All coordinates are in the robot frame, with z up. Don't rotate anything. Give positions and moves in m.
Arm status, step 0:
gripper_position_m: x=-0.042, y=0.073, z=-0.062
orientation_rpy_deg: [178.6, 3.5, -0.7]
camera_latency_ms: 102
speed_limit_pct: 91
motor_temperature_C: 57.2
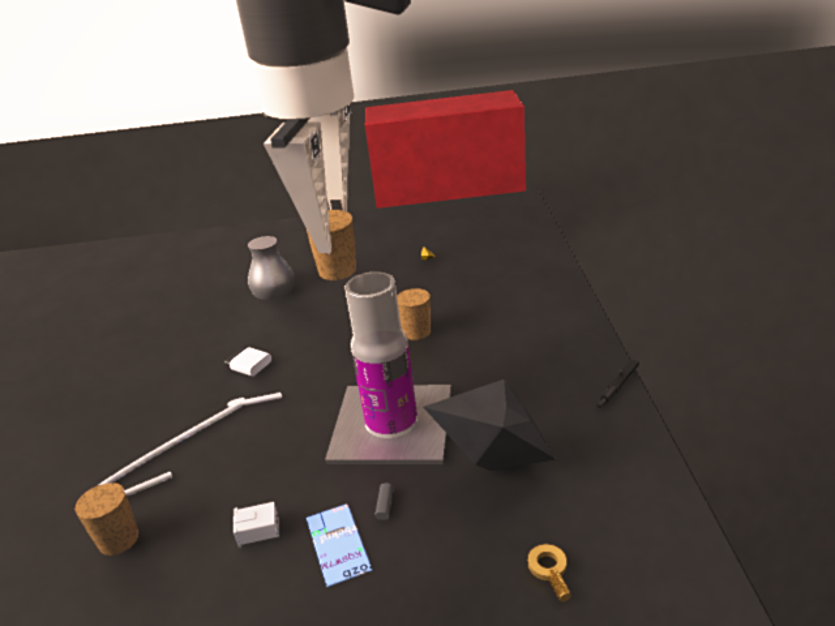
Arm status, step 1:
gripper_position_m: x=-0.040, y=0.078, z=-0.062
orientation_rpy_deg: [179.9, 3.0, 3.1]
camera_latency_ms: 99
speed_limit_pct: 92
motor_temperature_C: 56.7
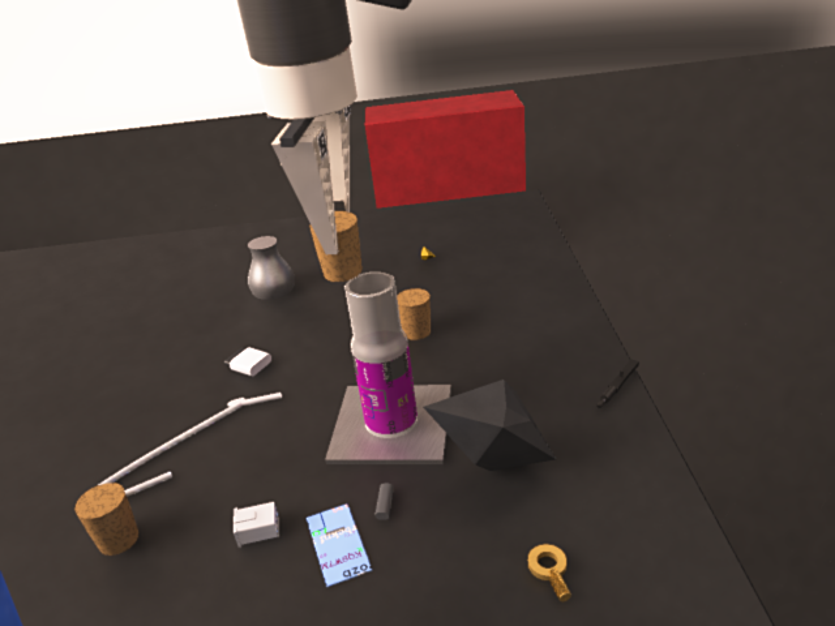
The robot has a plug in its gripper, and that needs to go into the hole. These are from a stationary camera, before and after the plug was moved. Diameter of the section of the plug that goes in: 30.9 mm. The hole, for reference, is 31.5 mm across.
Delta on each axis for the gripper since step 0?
x=0.002, y=0.005, z=0.000
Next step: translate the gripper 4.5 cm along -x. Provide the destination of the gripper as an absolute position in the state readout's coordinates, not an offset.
x=-0.085, y=0.078, z=-0.062
